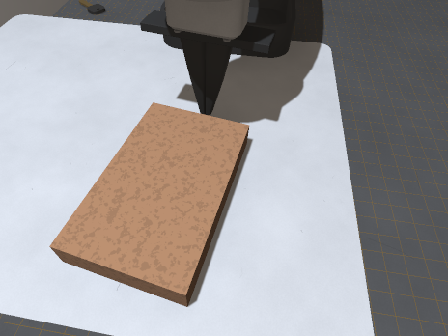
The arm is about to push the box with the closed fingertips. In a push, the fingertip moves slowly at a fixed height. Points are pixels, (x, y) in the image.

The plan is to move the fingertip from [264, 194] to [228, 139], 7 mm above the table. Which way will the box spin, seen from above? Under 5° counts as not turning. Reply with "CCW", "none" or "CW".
CCW
